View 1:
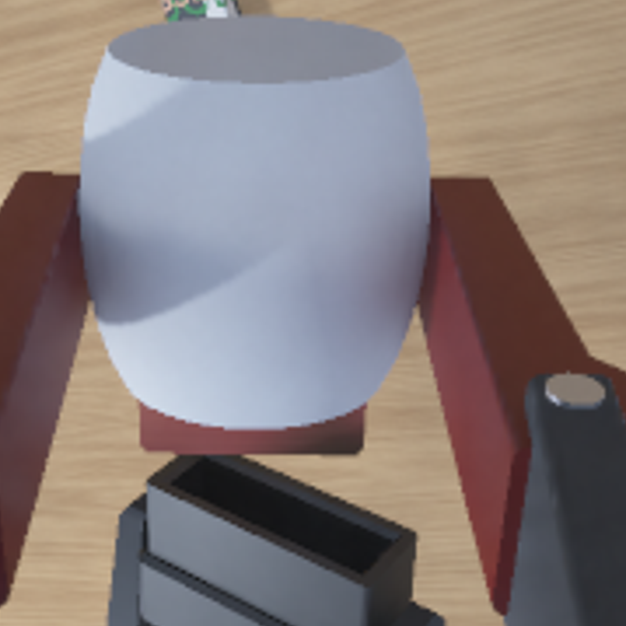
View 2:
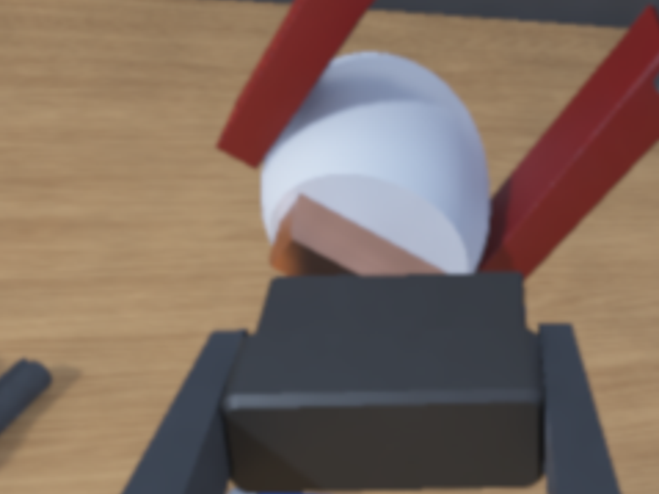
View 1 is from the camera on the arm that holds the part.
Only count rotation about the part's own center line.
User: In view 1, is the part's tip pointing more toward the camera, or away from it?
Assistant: Away
